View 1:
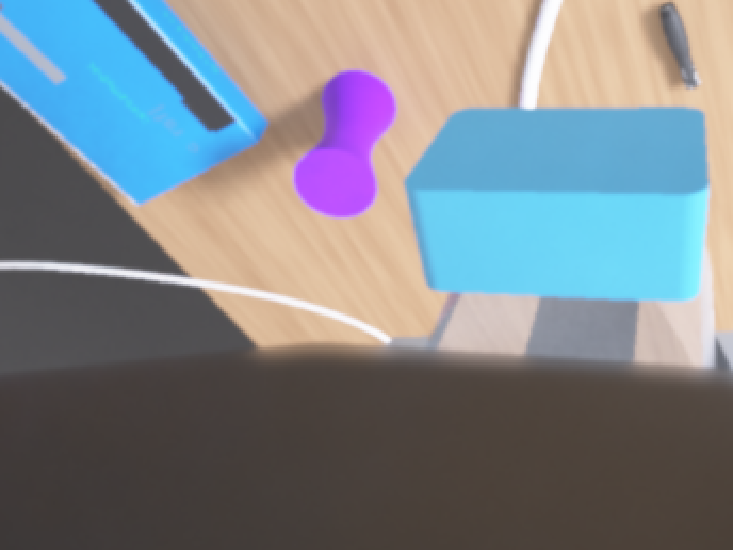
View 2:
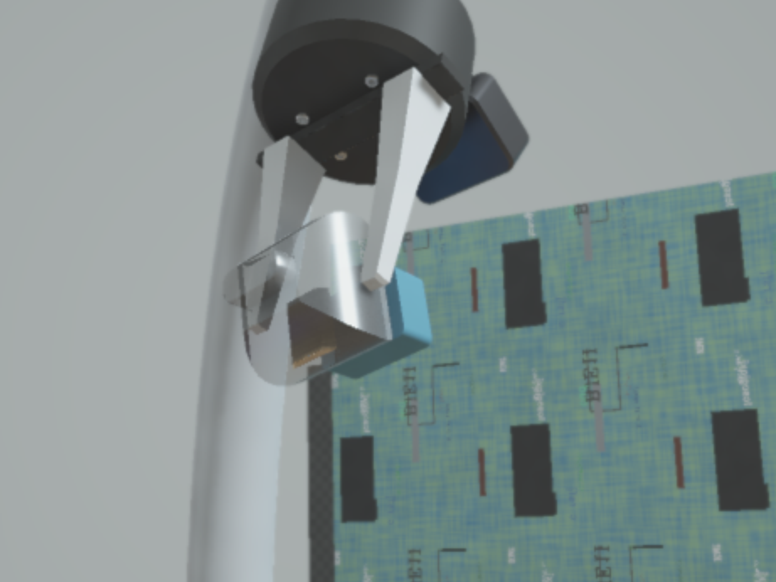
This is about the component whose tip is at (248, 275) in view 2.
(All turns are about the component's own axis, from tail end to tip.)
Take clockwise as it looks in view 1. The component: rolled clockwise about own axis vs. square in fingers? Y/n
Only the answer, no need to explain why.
Yes
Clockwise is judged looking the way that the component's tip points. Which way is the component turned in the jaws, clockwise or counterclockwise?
Clockwise
